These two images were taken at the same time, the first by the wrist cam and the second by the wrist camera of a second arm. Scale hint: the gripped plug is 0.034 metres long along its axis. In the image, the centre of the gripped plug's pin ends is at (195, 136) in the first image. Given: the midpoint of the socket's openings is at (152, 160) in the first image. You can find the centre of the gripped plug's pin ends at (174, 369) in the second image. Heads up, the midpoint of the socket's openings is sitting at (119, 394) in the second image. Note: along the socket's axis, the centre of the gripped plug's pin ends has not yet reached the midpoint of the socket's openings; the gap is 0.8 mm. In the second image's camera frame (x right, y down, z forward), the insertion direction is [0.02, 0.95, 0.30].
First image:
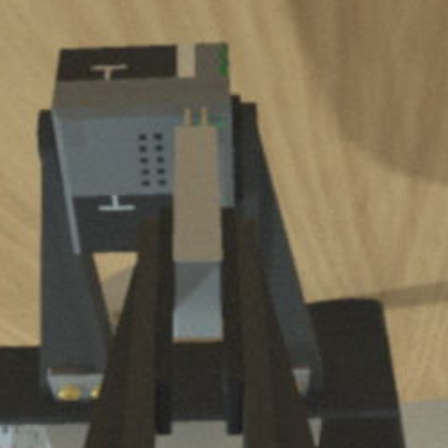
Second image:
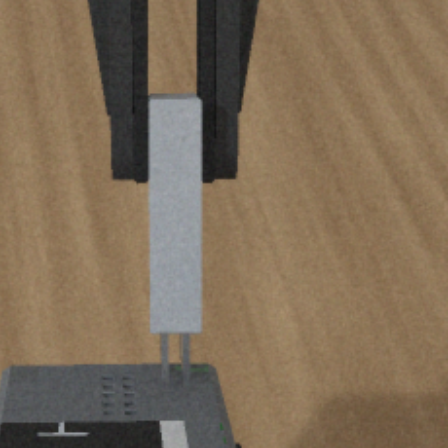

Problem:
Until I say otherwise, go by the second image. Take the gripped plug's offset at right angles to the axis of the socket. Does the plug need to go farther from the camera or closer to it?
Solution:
Closer to the camera, by 6 mm.
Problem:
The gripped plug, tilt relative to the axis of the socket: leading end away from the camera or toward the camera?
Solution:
toward
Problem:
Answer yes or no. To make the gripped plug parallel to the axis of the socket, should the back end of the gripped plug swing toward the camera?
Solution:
yes
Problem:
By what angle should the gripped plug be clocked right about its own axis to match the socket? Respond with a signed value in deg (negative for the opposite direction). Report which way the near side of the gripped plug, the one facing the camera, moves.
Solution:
2.3
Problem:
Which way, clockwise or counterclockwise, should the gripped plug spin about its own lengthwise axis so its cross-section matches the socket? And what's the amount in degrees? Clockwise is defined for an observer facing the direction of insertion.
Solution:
2.3° counterclockwise
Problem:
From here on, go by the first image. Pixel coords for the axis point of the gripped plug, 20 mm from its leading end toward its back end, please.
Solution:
(196, 224)
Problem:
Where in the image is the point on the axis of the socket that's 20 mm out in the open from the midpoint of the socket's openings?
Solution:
(149, 259)
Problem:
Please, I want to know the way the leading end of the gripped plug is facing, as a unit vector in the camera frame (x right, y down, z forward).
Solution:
[0.02, -0.50, 0.87]
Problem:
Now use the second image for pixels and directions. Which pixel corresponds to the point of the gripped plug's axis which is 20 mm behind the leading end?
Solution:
(174, 212)
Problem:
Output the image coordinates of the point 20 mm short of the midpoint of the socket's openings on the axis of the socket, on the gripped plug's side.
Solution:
(117, 236)
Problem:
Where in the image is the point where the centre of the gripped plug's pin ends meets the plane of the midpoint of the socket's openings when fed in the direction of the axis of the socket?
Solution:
(174, 375)
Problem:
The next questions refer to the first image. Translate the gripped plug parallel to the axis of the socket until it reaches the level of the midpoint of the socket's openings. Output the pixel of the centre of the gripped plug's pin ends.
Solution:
(195, 133)
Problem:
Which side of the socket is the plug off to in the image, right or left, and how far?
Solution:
Right, 7 mm
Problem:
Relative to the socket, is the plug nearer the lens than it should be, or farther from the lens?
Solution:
Nearer
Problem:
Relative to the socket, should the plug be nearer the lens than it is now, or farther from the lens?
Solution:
Farther
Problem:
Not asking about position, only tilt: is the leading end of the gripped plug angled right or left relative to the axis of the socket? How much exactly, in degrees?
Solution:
0.3° right
